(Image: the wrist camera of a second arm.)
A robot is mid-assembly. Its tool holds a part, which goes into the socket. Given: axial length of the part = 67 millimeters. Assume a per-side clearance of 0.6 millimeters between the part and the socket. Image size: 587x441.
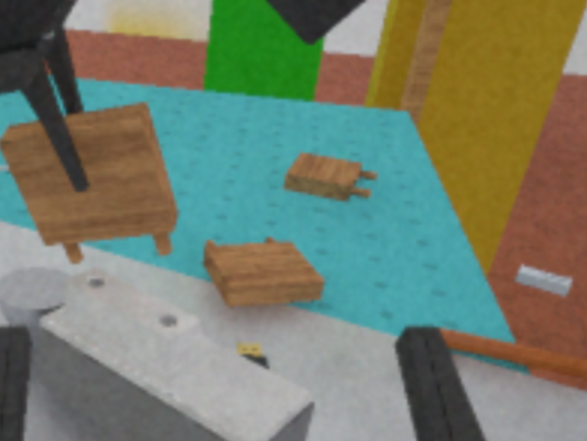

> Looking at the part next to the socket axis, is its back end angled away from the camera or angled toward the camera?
toward
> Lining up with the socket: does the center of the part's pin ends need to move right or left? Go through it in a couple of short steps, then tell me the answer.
Leading end at (120, 256), socket at (129, 300)
Gap along the axis ≈ 9.1 mm
Pushed straight in, it lands at (119, 274)
Its miss has a component of 11.3 px left
Scale that way ≈ 2.3 px/mm
Offset = 11.3 / 2.3 = 4.9 mm
Final answer: right
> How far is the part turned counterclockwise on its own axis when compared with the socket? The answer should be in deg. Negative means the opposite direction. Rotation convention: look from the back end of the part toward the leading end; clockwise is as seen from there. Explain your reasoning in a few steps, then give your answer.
Across its leading end, its midline runs from (70, 261) to (172, 251)
Matched to the socket, that would run from (83, 243) to (161, 270)
So it's rolled about 30° counterclockwise
Final answer: +30
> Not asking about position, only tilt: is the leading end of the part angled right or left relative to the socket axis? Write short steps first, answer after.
Leading end at (120, 256)
50 mm back along its center line: (84, 159)
If it were straight, that would be at (125, 146)
The difference has a component of 39.3 px left
At about 2.52 px/mm, that's 39.3 / 2.52 = 15.6 mm
Its back end leans asin(15.6 / 50) = 18° that way, so its leading end points right
Final answer: right
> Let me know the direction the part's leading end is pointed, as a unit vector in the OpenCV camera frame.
[0.27, 0.71, 0.64]
